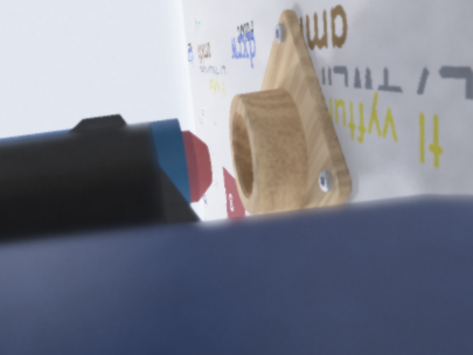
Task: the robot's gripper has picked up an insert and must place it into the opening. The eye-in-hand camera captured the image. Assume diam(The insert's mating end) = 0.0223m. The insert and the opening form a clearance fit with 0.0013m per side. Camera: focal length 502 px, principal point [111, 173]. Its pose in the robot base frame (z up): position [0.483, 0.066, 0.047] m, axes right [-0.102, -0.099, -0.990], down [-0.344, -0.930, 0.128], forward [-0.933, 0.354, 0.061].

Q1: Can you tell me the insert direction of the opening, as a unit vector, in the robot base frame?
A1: [0.00, 0.00, -1.00]
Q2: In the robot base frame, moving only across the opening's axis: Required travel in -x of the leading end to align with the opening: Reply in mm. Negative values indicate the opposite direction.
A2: -1.8
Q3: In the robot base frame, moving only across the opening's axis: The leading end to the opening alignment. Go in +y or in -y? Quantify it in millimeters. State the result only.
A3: +y, 0.8 mm
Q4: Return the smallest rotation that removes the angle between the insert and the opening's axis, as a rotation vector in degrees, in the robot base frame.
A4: [0, 0, 0]
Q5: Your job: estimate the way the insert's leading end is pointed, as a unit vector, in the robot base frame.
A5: [0.00, 0.00, -1.00]
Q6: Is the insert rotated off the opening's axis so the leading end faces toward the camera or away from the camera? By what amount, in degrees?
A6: 0°
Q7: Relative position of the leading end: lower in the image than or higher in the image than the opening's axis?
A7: lower
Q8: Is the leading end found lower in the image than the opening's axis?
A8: yes
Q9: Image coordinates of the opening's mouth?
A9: [241, 155]
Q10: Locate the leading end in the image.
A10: [208, 164]
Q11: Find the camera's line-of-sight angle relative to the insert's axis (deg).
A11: 82°
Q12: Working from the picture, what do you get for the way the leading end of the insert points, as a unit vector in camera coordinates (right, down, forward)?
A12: [0.99, -0.13, -0.06]
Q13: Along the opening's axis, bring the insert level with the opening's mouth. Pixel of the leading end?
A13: [241, 159]
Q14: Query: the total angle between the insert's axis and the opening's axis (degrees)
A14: 0°
